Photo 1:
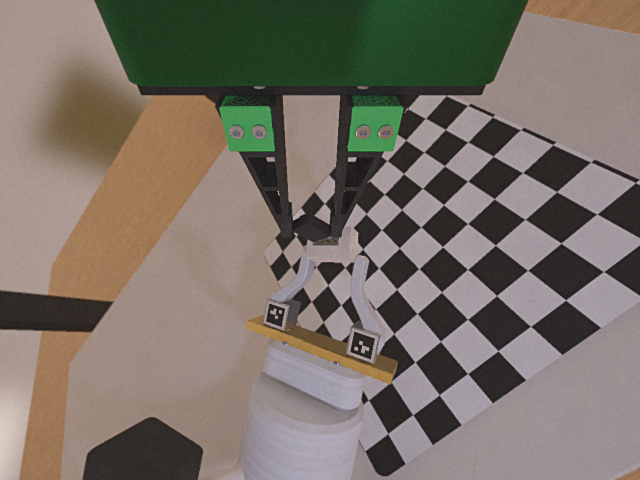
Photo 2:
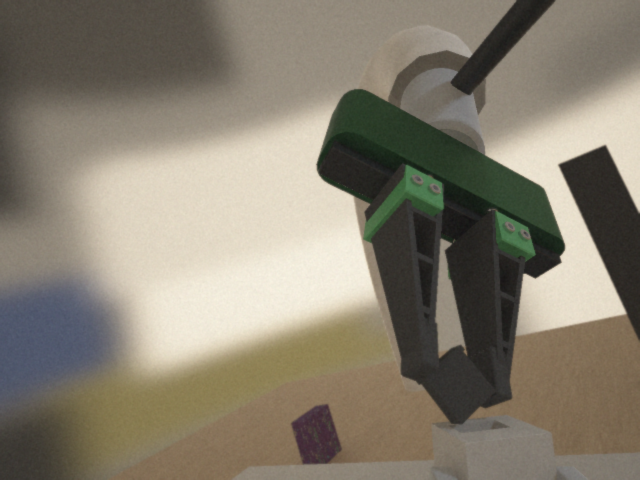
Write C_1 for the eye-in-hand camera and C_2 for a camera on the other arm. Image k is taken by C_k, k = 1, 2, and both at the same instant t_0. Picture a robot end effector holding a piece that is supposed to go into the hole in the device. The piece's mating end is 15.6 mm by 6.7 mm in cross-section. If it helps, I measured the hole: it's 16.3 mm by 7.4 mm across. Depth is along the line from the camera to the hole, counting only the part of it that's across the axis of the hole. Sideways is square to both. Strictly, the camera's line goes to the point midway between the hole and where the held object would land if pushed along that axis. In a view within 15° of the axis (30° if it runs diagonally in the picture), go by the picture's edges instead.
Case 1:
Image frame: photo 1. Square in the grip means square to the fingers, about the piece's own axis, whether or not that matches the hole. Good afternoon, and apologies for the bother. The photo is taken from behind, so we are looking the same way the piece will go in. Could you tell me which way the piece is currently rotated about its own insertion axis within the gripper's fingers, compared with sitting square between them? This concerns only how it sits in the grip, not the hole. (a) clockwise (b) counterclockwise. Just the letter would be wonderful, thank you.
a

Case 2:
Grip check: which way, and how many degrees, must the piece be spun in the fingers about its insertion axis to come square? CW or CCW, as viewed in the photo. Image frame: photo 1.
CCW 21°

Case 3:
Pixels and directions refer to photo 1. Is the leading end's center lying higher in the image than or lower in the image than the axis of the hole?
Higher

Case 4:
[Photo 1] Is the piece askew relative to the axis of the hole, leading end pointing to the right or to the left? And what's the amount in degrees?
30° right

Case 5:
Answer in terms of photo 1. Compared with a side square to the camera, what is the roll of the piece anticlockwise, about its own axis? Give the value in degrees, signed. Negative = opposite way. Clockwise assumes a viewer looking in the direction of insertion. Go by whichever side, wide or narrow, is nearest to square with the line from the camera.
29

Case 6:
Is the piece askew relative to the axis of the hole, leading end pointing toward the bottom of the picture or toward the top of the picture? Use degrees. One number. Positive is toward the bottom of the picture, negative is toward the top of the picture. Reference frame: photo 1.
17

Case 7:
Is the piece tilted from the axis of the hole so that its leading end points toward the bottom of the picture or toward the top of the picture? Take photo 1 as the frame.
Down

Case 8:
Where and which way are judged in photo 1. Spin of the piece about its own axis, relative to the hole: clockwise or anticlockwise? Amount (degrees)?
0°
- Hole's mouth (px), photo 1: [325, 239]
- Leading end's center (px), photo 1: [322, 234]
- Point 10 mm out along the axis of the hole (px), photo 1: [319, 235]
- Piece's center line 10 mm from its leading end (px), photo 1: [309, 227]
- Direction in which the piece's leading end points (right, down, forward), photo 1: [0.78, 0.42, 0.47]
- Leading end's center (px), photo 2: [474, 408]
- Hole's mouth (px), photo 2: [478, 426]
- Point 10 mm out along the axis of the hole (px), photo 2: [475, 391]
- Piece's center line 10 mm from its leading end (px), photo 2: [451, 379]
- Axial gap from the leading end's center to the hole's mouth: 0.48 cm
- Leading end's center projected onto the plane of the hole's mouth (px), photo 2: [475, 424]
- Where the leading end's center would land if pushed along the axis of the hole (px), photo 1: [325, 236]

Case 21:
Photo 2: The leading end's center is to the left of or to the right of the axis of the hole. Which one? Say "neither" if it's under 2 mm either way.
neither

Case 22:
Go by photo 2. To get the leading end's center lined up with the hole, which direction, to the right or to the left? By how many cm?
0.09 cm right
